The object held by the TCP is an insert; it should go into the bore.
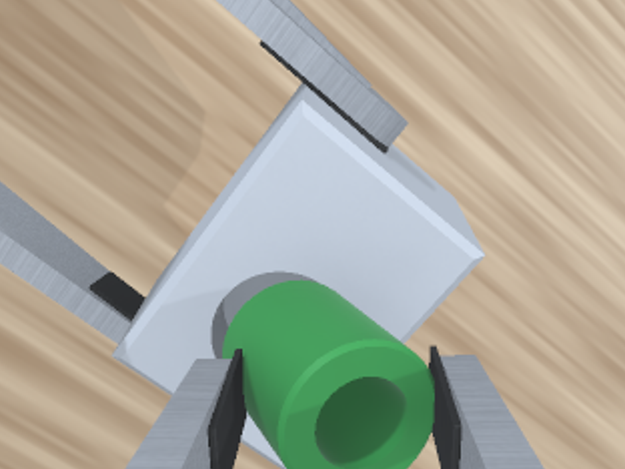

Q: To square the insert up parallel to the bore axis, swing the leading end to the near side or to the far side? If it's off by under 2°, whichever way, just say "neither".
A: near side

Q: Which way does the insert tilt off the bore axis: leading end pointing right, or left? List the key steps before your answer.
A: Leading end at (292, 350)
20 mm back along its center line: (346, 407)
If it were straight, that would be at (285, 416)
The difference has a component of 60.1 px right
At about 8.0 px/mm, that's 60.1 / 8.0 = 7.5 mm
Its rear end leans asin(7.5 / 20) = 22° that way, so its leading end points left
=> left

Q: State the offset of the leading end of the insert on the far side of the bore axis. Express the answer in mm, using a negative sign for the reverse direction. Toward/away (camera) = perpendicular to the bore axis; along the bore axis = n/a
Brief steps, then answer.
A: Leading end at (292, 350), bore at (282, 339)
Gap along the axis ≈ 4.2 mm
Pushed straight in, it lands at (294, 339)
Its miss has a component of 2.5 px to the near side
Scale that way ≈ 6.09 px/mm
Offset = 2.5 / 6.09 = 0.4 mm
=> -0.4

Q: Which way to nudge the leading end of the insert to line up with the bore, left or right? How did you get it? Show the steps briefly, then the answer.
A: Leading end at (292, 350), bore at (282, 339)
Gap along the axis ≈ 4.2 mm
Pushed straight in, it lands at (294, 339)
Its miss has a component of 11.8 px right
Scale that way ≈ 6.65 px/mm
Offset = 11.8 / 6.65 = 1.8 mm
=> left

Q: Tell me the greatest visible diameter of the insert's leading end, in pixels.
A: 145 px

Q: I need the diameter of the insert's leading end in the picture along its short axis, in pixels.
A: 126 px

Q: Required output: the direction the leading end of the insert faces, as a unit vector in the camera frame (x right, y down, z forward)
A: [-0.39, -0.41, 0.82]
